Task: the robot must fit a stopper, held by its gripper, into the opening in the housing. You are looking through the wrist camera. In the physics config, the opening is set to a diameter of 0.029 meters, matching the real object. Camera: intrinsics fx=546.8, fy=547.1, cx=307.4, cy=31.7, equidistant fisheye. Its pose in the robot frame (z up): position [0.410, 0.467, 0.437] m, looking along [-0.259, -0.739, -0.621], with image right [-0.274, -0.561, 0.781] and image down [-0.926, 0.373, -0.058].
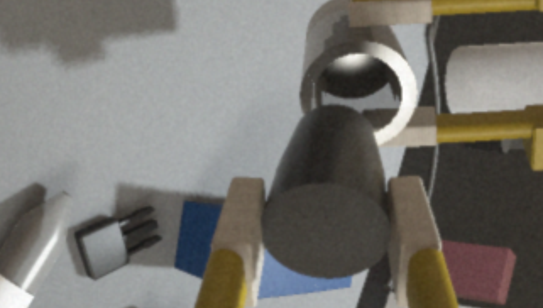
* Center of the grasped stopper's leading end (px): (334, 139)
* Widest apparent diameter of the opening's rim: 89 px
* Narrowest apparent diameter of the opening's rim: 81 px
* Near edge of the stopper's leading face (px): (330, 104)
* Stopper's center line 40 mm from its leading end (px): (325, 231)
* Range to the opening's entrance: 17.7 cm
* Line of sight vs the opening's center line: 23.1°
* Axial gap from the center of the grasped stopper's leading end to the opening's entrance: 20.3 mm
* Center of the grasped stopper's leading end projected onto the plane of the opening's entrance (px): (333, 110)
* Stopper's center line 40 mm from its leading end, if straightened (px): (337, 218)
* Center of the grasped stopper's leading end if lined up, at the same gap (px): (362, 123)
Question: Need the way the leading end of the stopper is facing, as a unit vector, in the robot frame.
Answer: [0.08, -0.87, -0.48]
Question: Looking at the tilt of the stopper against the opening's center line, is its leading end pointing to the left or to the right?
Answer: Right
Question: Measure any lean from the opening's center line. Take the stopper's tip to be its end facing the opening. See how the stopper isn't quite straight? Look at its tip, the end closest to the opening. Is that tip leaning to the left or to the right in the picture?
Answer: Right
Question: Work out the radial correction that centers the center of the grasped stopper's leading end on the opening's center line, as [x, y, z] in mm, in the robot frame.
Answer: [2.6, -5.0, 7.5]
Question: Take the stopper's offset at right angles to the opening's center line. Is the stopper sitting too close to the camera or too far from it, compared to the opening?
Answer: Too far
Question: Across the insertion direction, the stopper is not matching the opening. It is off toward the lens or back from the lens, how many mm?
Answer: Back from the lens, 4.1 mm.
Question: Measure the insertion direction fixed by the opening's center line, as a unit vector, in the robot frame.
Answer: [0.00, -0.83, -0.56]
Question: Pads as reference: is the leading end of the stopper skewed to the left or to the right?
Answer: Right
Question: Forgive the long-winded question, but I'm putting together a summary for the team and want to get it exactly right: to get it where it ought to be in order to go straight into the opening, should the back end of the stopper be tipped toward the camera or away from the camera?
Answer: Toward
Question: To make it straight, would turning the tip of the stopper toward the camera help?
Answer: No
